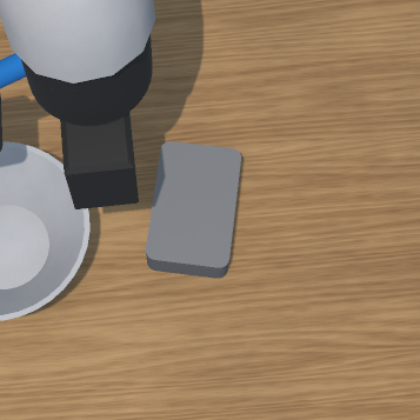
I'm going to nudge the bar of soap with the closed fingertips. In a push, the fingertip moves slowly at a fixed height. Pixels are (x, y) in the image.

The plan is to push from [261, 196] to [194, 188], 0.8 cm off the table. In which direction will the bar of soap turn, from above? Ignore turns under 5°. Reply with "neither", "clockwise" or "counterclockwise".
counterclockwise
